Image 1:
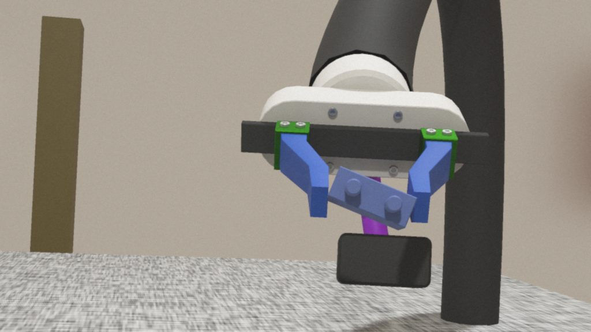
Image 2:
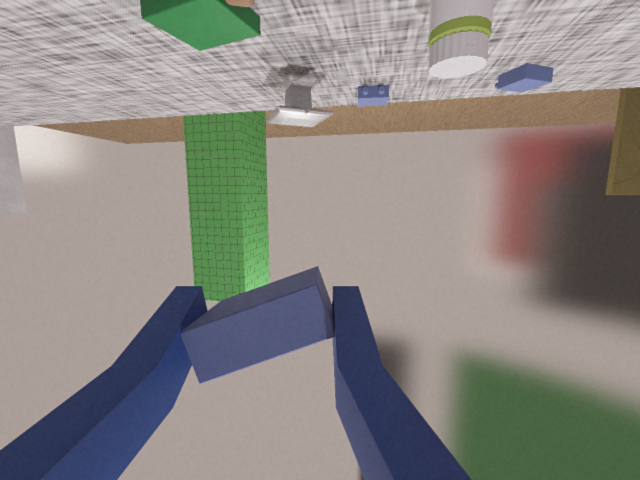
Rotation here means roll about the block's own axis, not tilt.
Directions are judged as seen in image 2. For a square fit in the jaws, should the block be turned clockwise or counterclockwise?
clockwise
